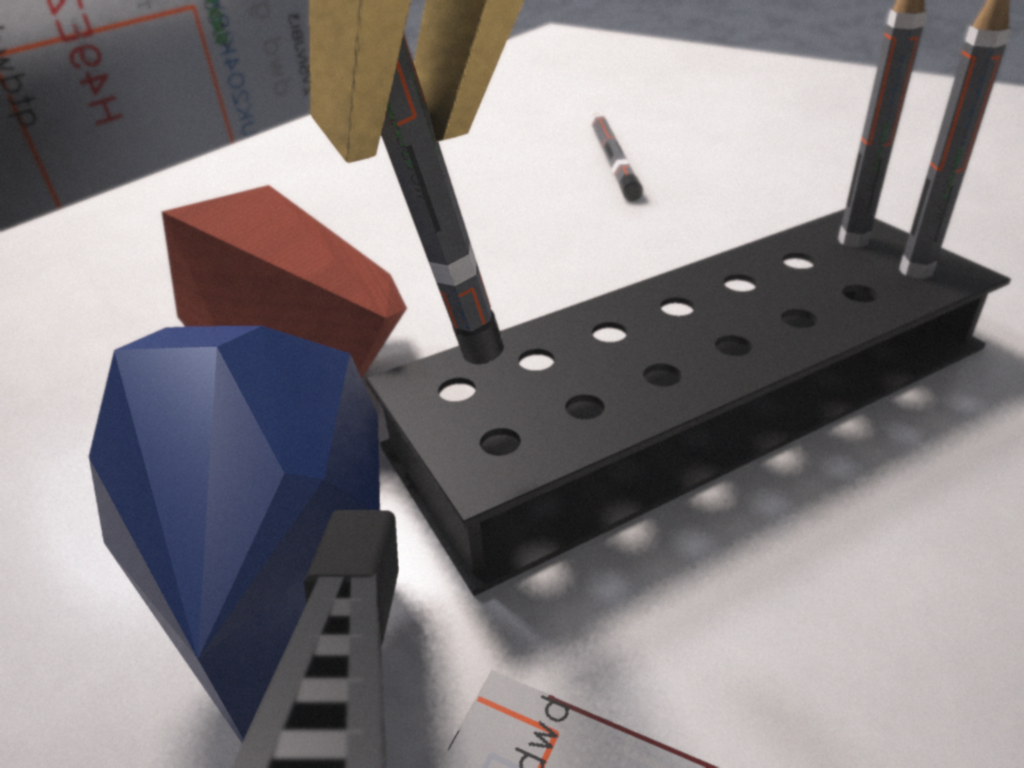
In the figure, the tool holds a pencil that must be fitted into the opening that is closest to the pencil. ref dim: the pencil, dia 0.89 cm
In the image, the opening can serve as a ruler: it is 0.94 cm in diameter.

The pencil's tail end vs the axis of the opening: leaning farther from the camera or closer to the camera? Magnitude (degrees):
closer, 7 deg
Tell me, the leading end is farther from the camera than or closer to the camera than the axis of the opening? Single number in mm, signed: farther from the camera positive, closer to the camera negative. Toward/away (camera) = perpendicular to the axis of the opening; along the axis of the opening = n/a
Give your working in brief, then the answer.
Leading end at [484, 352], opening at [500, 441]
Gap along the axis ≈ 24.7 mm
Pushed straight in, it lands at [493, 440]
Its miss has a component of 1.6 px farther from the camera
Scale that way ≈ 2.95 px/mm
Offset = 1.6 / 2.95 = 0.5 mm
=> 0.5
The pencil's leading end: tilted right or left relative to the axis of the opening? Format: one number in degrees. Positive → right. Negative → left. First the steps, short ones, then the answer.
Leading end at [484, 352]
50 mm back along its center line: [408, 133]
If it were straight, that would be at [460, 109]
The difference has a component of 53.0 px left
At about 6.08 px/mm, that's 53.0 / 6.08 = 8.7 mm
Its tail end leans asin(8.7 / 50) = 10° that way, so its leading end points right
=> 10
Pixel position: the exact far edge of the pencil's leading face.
[483, 341]
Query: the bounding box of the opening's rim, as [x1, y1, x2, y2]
[479, 427, 520, 455]
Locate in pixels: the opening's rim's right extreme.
[520, 439]
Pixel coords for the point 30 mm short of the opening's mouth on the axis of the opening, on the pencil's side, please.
[490, 332]
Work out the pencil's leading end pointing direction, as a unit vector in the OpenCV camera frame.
[0.22, 0.68, 0.70]
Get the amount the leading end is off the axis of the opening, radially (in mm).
1.7 mm
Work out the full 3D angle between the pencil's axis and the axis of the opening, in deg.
12 deg
